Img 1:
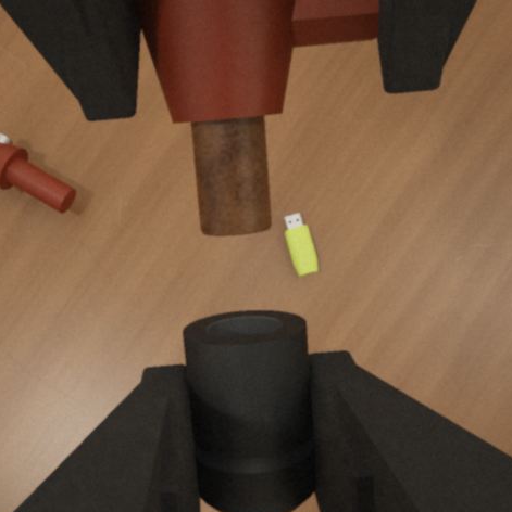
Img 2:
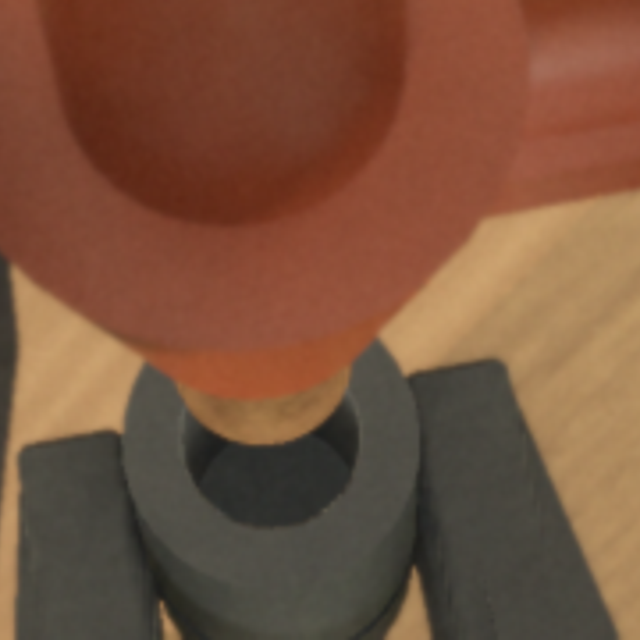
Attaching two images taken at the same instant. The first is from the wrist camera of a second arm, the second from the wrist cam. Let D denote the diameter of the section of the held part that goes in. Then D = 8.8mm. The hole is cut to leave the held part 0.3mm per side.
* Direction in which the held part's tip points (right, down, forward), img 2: [0.06, 0.56, 0.83]
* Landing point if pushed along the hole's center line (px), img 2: (270, 435)
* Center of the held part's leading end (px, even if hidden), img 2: (261, 356)
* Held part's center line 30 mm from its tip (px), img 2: (234, 96)
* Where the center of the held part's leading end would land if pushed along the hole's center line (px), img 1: (244, 326)
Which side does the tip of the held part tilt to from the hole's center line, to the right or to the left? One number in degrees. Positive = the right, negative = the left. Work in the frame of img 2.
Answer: 0
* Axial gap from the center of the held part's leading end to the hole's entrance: 12.4 mm
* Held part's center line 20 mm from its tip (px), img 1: (223, 61)
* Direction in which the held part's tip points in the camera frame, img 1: [0.09, 0.97, 0.23]
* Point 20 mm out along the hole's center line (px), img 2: (256, 300)
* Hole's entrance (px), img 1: (244, 326)
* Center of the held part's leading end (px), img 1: (236, 230)
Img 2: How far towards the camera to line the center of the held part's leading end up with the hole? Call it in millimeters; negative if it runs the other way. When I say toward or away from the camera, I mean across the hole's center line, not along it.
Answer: 0.0
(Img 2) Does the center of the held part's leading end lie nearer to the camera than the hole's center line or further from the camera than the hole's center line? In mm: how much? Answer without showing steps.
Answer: 0.0 mm
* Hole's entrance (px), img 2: (270, 435)
